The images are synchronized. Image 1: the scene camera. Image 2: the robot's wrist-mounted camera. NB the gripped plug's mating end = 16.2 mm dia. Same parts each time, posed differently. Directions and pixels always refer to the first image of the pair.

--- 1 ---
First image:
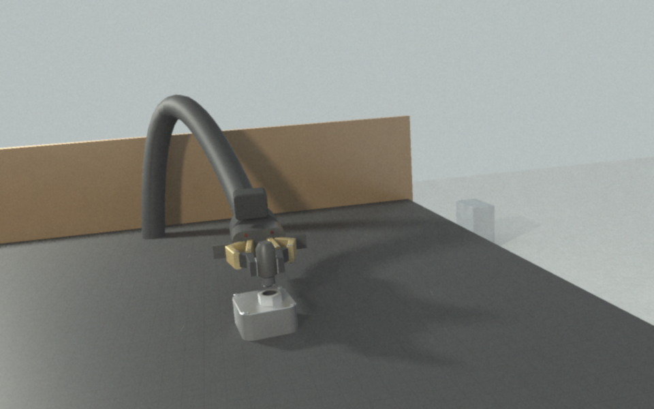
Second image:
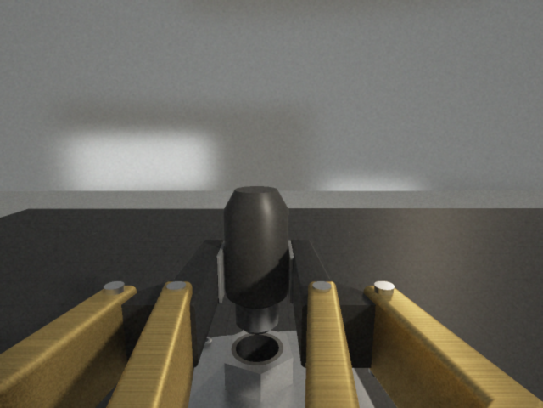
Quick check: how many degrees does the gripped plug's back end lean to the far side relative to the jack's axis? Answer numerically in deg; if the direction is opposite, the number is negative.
-0.3
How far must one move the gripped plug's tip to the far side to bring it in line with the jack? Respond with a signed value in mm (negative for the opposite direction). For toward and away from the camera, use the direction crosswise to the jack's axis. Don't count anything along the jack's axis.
0.0
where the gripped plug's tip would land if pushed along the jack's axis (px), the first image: [269, 292]
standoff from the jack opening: 9.3 mm

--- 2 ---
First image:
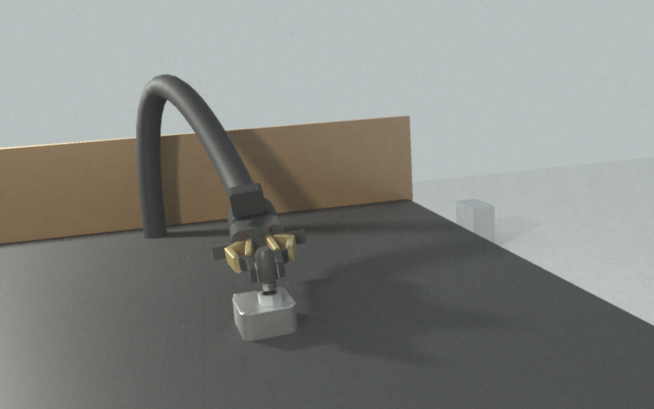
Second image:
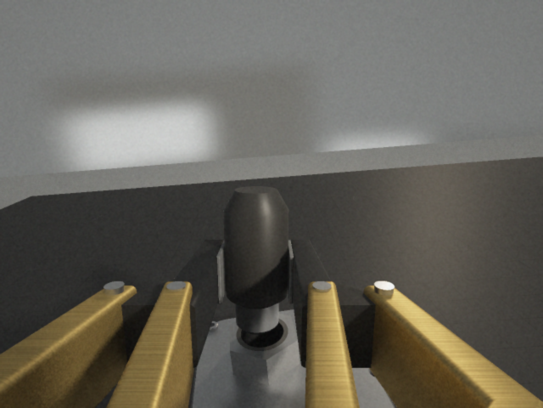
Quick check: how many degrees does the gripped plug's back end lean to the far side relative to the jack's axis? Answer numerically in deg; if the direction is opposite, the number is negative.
-6.2
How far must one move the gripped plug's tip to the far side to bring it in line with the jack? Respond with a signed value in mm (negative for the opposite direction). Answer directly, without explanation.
-0.9
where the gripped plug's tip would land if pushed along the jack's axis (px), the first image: [270, 292]
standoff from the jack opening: 3.6 mm

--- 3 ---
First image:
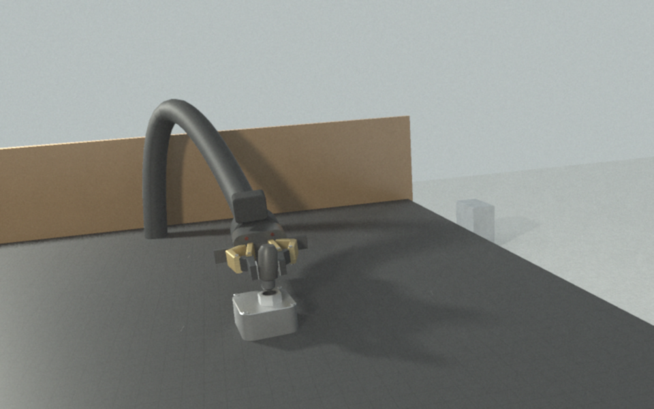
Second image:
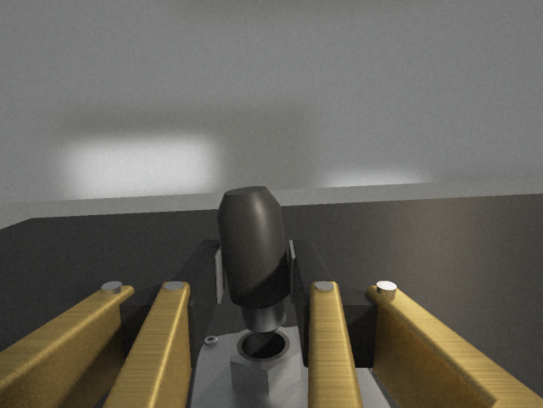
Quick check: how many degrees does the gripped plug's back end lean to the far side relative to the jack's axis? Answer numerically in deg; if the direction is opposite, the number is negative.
0.3
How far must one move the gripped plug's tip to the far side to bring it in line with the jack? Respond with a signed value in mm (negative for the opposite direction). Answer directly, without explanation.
2.5
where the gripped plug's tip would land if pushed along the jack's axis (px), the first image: [268, 293]
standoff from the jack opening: 6.3 mm
